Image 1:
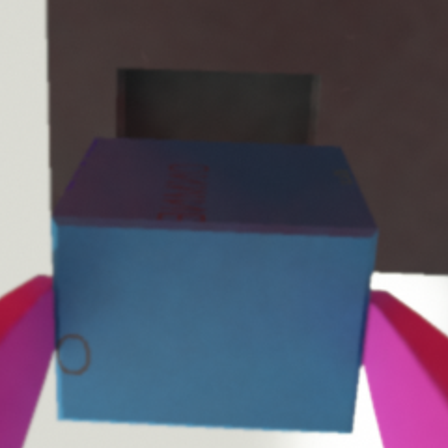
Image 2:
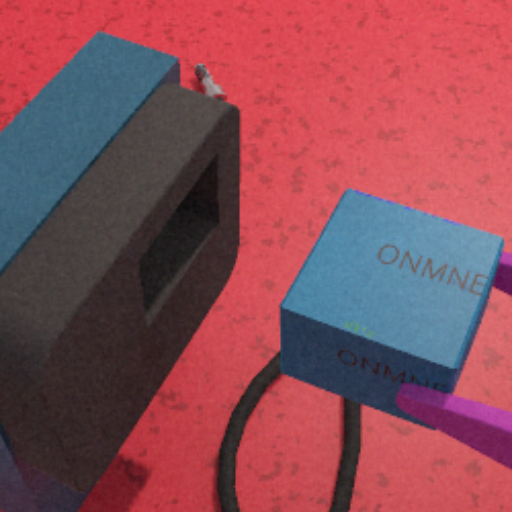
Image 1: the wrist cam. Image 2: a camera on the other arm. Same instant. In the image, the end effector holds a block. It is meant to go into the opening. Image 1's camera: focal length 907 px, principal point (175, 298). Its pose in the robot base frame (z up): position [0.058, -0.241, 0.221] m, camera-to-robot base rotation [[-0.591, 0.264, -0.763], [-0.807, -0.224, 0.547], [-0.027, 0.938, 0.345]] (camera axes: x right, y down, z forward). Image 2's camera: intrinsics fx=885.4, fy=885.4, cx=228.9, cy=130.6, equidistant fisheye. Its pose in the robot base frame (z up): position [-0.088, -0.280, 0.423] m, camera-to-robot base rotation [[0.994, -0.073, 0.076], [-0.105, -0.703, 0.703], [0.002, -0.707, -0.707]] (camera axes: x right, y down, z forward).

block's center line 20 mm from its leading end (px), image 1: (211, 273)
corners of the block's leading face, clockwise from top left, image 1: (101, 141), (334, 150), (319, 303), (102, 294)
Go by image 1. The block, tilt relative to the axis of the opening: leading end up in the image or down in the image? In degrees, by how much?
4° up
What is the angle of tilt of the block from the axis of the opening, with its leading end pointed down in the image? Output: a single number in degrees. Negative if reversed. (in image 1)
-4
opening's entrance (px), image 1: (215, 146)
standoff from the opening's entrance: 34.4 mm
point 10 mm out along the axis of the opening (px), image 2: (218, 255)
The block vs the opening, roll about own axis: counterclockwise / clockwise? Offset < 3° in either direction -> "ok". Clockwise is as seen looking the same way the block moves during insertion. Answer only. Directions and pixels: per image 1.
ok
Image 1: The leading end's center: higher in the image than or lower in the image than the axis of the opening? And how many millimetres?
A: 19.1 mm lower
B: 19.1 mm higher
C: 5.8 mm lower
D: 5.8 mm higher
C
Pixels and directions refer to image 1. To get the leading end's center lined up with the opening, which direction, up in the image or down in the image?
up
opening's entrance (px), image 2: (182, 240)
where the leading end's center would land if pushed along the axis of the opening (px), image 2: (180, 226)
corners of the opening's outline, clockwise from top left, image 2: (218, 151), (218, 223), (147, 328), (138, 261)
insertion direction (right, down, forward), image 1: [0.05, -0.34, 0.94]
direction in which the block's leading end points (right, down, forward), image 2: [-0.89, -0.28, 0.36]
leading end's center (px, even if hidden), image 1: (213, 225)
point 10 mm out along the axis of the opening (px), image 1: (214, 156)
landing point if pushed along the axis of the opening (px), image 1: (215, 176)
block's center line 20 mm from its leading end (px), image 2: (394, 308)
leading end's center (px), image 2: (312, 280)
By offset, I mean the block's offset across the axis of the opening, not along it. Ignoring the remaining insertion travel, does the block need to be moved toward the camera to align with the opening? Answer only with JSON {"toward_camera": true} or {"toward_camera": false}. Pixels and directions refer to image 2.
{"toward_camera": false}
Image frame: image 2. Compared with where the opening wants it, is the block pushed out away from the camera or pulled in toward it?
Pulled in
